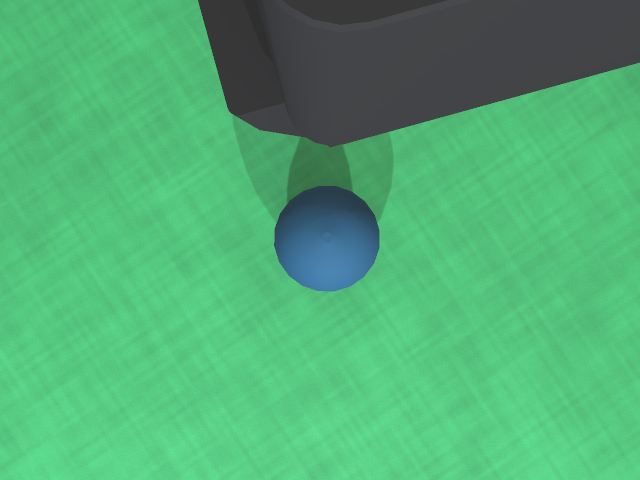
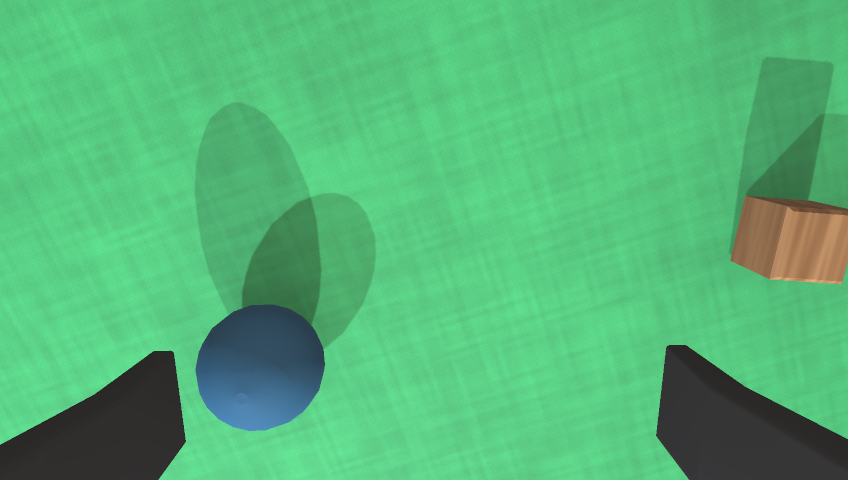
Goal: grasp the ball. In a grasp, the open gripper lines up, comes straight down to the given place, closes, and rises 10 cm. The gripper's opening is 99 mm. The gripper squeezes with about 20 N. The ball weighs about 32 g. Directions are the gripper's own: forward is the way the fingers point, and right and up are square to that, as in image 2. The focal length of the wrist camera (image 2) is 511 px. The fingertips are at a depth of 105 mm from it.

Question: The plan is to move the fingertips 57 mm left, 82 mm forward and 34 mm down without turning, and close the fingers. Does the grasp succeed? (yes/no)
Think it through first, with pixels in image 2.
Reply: Open fingertips: (138, 363) and (401, 360)
Their height above the table: 26 mm
Way in: clear.
The fingers overlap it by 20 mm from their tips.
Width at the pads: 45 mm
Once gripped, the pads press on it about 10° from head-on.
Weight: about 32 g
Center of mass: (262, 365), 3 mm horizontally from the middle of where it's gripped
The pads can hold that.
Answer: yes

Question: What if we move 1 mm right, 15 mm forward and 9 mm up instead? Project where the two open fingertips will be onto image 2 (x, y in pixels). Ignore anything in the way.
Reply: (208, 326) and (637, 321)

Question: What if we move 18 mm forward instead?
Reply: (213, 358) and (627, 353)

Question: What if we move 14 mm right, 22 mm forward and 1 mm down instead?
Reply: (275, 353) and (675, 349)
